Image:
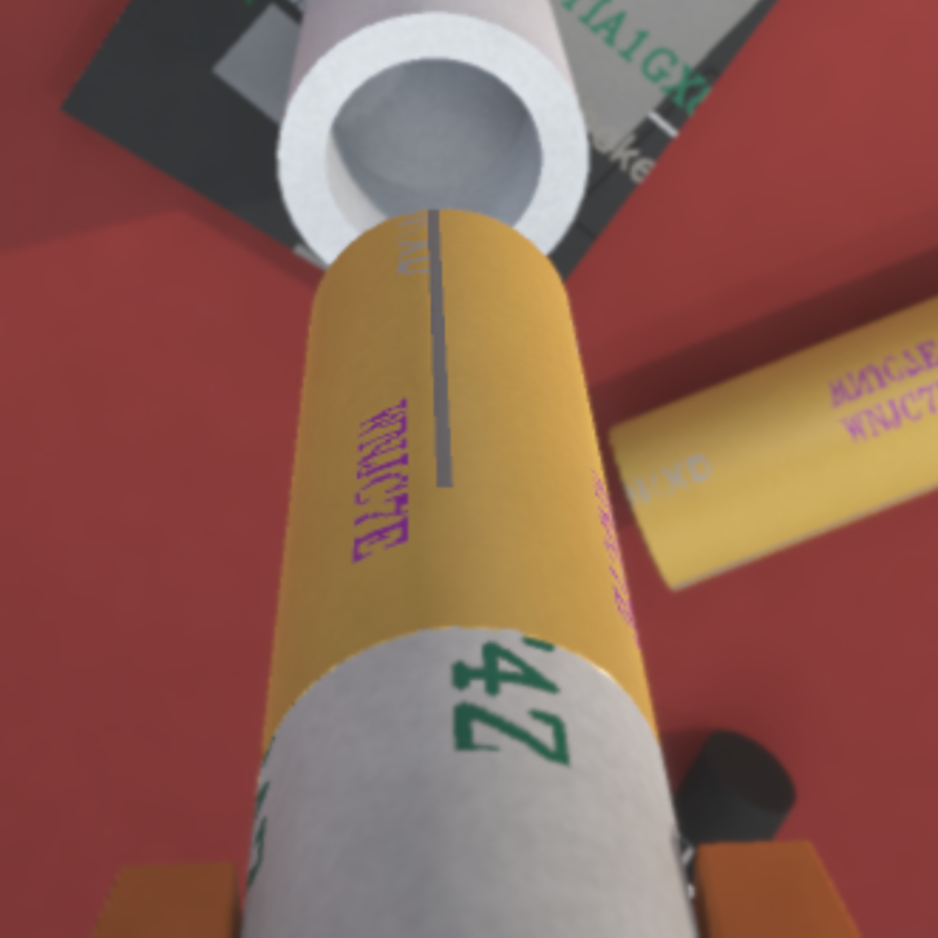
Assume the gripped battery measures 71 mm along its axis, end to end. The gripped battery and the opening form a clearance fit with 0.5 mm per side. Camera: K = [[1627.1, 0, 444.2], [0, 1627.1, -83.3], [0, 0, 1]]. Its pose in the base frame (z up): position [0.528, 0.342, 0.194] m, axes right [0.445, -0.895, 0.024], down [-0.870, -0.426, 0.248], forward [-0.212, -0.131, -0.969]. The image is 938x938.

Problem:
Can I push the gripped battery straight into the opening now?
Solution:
Yes. It's lined up and straight, so guide it straight in.
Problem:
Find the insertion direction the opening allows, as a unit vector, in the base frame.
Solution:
[0.00, 0.00, -1.00]
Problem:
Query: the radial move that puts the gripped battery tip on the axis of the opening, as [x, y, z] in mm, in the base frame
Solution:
[0.3, 0.1, 0.0]
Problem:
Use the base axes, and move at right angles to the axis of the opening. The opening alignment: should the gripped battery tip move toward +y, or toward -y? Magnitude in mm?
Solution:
0.1 mm +y
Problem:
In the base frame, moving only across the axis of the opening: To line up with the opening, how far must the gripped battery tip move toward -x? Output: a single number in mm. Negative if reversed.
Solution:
-0.3
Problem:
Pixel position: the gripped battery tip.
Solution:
x=440, y=326
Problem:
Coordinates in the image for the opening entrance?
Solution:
x=433, y=160
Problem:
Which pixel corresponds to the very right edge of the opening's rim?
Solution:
x=542, y=155
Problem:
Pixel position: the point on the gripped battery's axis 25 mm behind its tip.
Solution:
x=449, y=513
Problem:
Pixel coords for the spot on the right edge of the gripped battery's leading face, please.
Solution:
x=570, y=320
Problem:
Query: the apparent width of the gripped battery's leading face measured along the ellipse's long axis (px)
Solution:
260
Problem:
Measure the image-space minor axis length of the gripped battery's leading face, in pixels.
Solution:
234
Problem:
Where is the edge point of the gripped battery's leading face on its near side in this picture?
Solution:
x=435, y=207
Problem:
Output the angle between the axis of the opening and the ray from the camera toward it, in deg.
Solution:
23
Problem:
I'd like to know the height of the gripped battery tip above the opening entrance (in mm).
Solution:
33.4
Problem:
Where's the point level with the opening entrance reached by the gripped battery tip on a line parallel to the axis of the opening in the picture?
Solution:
x=433, y=163
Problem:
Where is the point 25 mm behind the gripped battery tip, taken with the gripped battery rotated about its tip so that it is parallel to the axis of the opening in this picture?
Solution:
x=448, y=513
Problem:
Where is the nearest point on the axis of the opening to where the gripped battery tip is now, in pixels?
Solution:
x=440, y=323
